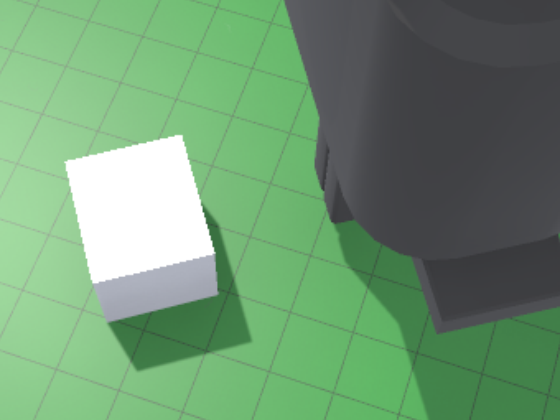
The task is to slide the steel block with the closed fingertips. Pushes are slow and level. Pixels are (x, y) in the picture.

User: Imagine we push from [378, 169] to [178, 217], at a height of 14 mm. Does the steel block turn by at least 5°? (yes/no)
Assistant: no
